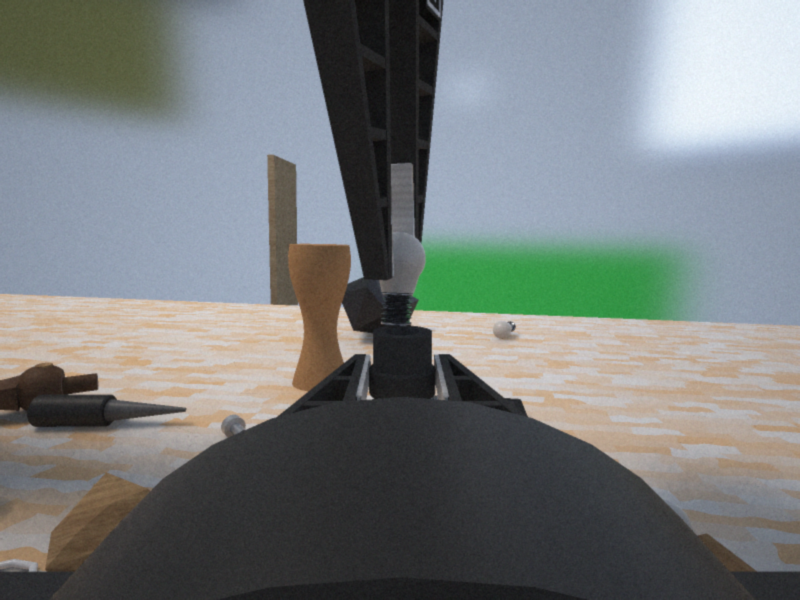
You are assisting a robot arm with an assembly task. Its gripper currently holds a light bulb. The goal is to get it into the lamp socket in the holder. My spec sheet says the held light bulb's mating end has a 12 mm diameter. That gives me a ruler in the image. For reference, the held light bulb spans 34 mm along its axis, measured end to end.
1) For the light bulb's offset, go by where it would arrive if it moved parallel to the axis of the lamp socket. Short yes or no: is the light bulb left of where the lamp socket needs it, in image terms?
Yes

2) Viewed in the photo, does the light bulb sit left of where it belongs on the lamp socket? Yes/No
Yes

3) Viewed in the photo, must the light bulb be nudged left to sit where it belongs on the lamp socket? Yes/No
No

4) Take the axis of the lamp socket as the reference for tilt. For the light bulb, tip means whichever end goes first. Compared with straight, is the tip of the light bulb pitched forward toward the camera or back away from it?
The tip is pitched forward toward the camera.

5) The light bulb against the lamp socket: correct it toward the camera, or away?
toward the camera

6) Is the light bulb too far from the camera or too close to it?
Too far from the camera, by 3.2 mm.

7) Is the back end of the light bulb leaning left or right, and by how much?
Right, 3°

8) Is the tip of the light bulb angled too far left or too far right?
Too far left
